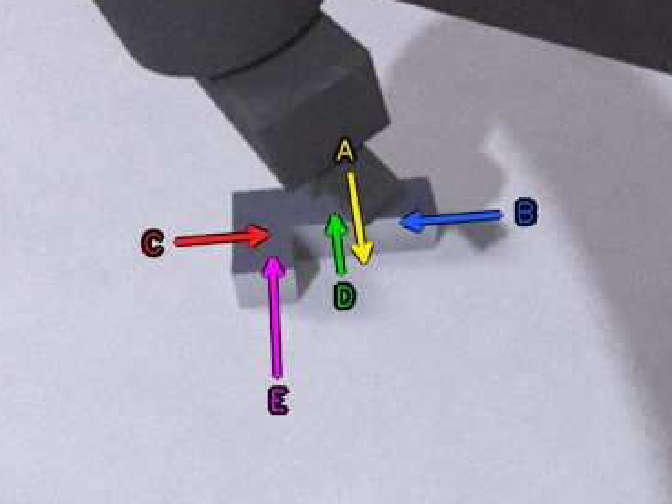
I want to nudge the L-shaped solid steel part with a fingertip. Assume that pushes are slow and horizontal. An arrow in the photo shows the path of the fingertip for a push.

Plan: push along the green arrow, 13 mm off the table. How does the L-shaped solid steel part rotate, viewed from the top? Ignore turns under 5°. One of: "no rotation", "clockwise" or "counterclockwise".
counterclockwise
